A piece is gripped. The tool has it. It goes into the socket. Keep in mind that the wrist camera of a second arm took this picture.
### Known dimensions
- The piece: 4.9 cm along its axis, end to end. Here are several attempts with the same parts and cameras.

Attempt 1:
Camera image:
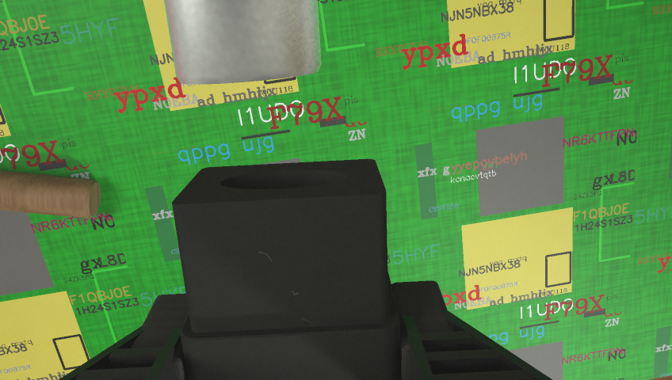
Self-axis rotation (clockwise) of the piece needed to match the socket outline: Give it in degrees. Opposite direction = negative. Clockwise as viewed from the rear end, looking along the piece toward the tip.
+15

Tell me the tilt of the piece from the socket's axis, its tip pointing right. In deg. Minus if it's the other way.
0
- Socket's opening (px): (284, 178)

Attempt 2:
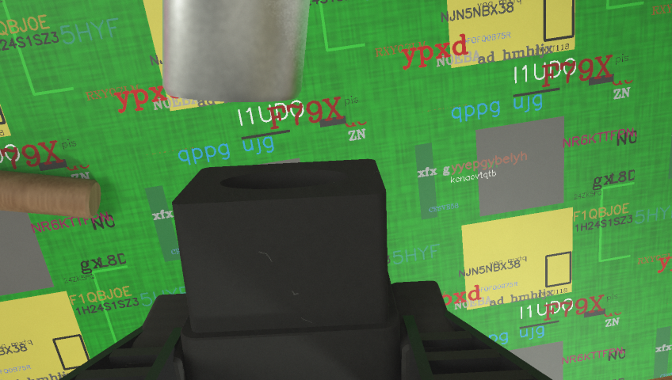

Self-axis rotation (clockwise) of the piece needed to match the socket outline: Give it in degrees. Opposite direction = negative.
+30

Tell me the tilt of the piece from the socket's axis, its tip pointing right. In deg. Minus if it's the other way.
-9
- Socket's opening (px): (284, 178)

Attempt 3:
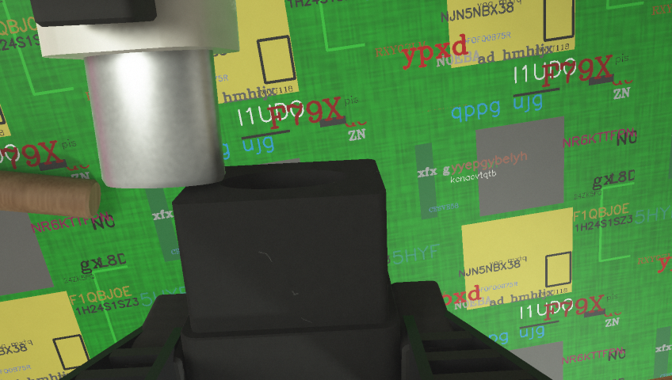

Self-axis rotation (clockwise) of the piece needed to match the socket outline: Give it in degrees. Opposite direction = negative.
-9

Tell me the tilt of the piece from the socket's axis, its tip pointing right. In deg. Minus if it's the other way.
-1
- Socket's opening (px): (284, 178)
